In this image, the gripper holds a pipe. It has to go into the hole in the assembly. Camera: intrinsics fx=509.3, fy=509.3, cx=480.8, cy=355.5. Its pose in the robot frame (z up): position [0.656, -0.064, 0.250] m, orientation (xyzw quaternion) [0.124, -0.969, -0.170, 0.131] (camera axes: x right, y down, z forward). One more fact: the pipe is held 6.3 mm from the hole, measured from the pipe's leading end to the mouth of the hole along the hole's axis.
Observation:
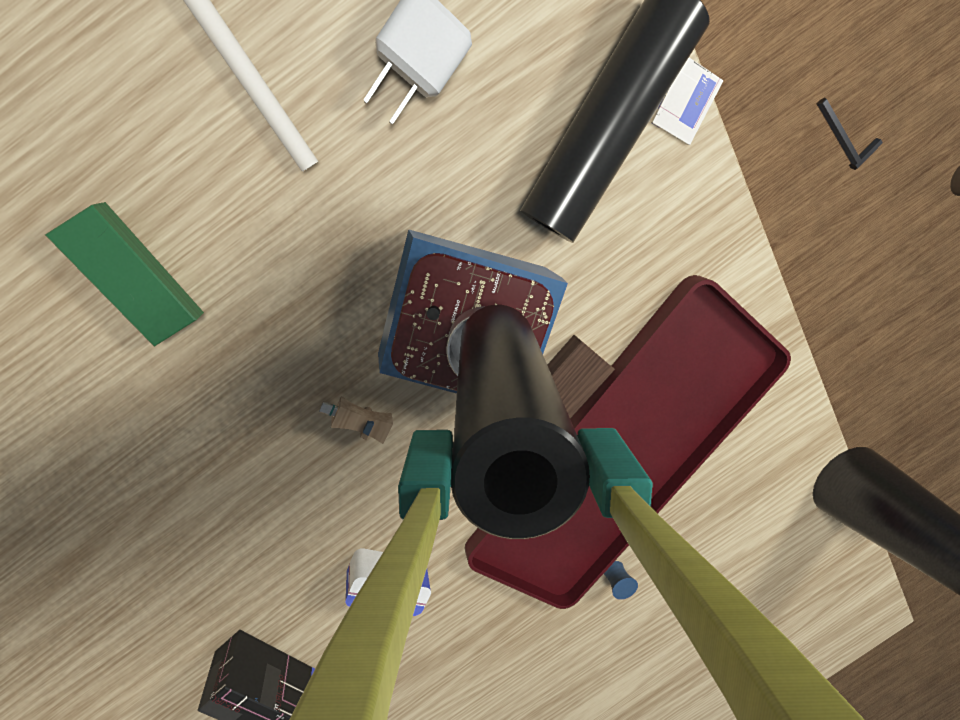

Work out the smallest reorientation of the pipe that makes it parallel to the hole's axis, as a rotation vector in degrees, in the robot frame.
[0, 0, 0]

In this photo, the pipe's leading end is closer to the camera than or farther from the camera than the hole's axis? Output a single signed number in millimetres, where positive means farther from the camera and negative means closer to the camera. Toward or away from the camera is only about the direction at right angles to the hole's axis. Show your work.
Leading end at (497, 340), hole at (485, 351)
Gap along the axis ≈ 6.3 mm
Pushed straight in, it lands at (496, 335)
Its miss has a component of 14.1 px closer to the camera
Scale that way ≈ 2.26 px/mm
Offset = 14.1 / 2.26 = 6.2 mm
=> -6.2

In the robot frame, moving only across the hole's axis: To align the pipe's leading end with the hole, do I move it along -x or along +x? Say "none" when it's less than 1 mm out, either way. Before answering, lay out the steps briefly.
Move right ≈ -5.6 mm, along [-0.90, -0.40, 0.19]
Move farther from the camera ≈ 6.2 mm, along [-0.39, 0.92, 0.08]
x: -5.6 × -0.9 + 6.2 × -0.39 = 2.6 mm
=> +x

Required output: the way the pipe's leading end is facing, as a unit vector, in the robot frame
[-0.20, 0.00, -0.98]
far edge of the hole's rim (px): (489, 384)
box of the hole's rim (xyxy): [449, 316, 520, 384]
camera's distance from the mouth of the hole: 21.7 cm
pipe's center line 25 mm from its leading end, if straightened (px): (500, 359)
